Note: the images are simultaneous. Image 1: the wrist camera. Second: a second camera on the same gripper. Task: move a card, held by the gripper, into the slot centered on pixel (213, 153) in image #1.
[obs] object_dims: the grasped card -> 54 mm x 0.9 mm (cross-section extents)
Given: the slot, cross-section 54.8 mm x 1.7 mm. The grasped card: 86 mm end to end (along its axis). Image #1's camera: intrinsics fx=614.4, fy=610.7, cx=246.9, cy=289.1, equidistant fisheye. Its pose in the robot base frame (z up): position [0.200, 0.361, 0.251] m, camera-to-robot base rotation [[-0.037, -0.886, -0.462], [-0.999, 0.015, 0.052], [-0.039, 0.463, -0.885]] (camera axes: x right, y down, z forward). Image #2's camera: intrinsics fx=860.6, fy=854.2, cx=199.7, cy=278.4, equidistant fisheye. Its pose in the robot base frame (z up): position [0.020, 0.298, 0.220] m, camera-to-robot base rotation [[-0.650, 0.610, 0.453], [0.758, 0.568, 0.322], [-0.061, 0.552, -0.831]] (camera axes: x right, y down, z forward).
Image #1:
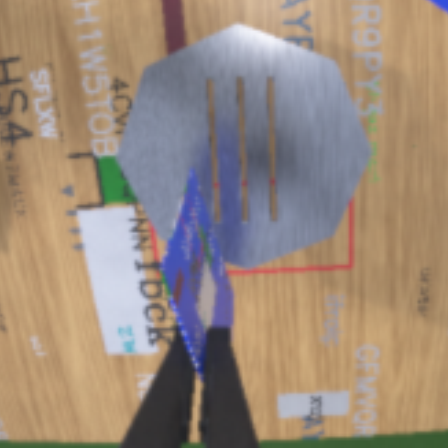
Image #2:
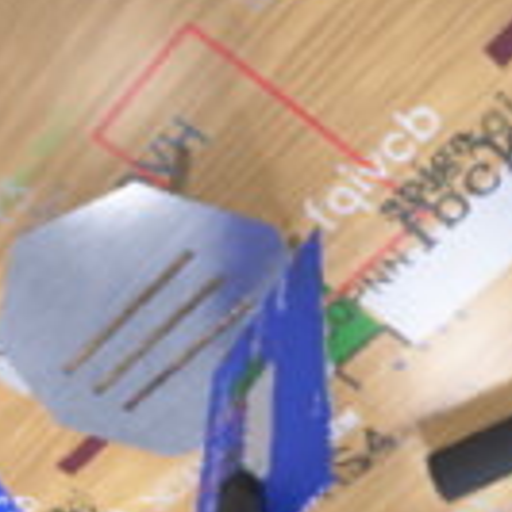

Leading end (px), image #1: x=213, y=234
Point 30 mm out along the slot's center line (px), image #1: x=205, y=177
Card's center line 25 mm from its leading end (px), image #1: x=209, y=262
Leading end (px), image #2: x=263, y=304
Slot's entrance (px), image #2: x=184, y=358
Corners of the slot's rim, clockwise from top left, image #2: x=124, y=407, x=247, y=299, x=252, y=302, x=128, y=410
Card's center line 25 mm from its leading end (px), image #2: x=260, y=363
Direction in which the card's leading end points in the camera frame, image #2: [0.09, -0.53, 0.84]
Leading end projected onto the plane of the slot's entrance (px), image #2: x=263, y=295
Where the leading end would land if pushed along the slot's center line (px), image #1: x=214, y=230
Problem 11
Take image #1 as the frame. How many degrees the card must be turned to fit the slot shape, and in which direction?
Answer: 13° clockwise
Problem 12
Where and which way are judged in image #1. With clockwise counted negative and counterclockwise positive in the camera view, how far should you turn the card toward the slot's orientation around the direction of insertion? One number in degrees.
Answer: -13°
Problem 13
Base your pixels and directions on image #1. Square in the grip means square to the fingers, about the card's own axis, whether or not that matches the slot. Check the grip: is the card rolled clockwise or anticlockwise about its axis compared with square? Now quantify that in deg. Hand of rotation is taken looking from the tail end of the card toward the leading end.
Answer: Anticlockwise, 16 degrees
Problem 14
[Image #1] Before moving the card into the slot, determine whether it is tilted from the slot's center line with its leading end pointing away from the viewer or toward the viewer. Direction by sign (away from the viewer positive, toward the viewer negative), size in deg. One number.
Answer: 1
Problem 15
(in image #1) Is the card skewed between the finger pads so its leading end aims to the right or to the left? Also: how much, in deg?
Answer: 0 degrees
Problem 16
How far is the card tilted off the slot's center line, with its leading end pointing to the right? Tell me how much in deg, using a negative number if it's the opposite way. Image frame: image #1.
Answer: -2
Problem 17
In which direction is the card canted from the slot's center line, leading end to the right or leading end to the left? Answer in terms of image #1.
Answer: Left
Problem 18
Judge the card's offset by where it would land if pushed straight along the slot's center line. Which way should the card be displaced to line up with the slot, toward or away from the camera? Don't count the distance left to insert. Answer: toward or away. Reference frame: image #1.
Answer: toward
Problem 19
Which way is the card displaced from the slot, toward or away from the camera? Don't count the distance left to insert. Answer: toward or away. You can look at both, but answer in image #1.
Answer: away
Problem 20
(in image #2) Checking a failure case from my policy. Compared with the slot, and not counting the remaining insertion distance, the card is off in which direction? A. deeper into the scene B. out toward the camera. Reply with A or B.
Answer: B
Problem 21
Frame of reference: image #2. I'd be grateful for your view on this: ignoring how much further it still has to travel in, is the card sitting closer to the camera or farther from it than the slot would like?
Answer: closer
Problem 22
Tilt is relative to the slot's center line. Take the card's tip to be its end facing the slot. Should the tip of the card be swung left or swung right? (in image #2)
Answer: It should be swung left.
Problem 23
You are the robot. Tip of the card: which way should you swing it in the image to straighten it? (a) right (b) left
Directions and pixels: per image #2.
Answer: b
